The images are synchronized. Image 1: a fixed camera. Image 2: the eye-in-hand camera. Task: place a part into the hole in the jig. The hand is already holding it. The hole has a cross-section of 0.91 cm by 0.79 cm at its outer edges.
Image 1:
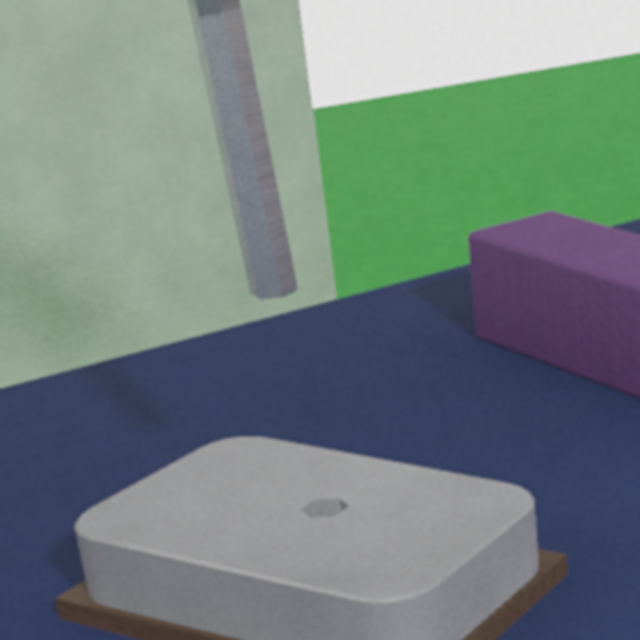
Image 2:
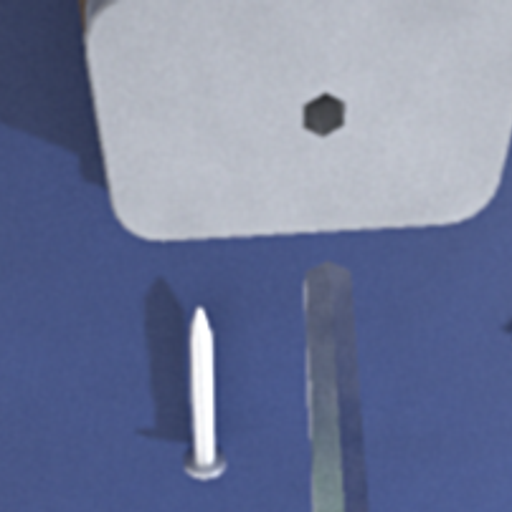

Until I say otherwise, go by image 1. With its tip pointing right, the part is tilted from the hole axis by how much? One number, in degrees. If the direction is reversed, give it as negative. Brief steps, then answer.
Tip at (274, 293)
30 mm back along its center line: (240, 127)
If it were straight, that would be at (251, 127)
The difference has a component of 11.0 px left
At about 6.08 px/mm, that's 11.0 / 6.08 = 1.8 mm
Its rear end leans asin(1.8 / 30) = 3° that way, so its tip points right
Final answer: 3
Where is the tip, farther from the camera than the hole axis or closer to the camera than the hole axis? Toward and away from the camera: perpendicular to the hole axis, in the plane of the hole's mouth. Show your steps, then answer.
Image 1: tip at (274, 293), hole at (324, 507)
Image 2: tip at (327, 279), hole at (324, 115)
Let g be the gap along the axis, d the offset away from image 1's camera, and s the offset to the right in image 1
s ≈ -3.5 mm
In image 1 it looks 39.5 mm out along the axis: 0.9 g + 0.43 d = 39.5
In image 2 it looks 23.6 mm out along the axis: 0.55 g - 0.73 d - 0.4 s = 23.6
Solving: g = 43.0 mm, d = 2.0 mm
Final answer: Farther
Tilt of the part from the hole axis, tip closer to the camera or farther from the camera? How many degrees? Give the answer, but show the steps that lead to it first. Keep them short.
Tip at (274, 293)
30 mm back along its center line: (240, 127)
If it were straight, that would be at (251, 127)
The difference has a component of 1.1 px farther from the camera
At about 1.21 px/mm, that's 1.1 / 1.21 = 0.9 mm
Its rear end leans asin(0.9 / 30) = 2° that way, so its tip points closer to the camera
Final answer: 2 deg closer
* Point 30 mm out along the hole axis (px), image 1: (304, 360)
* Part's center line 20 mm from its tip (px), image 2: (332, 371)
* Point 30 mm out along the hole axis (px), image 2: (342, 222)
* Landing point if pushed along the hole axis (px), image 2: (302, 120)
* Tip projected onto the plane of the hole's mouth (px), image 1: (305, 505)
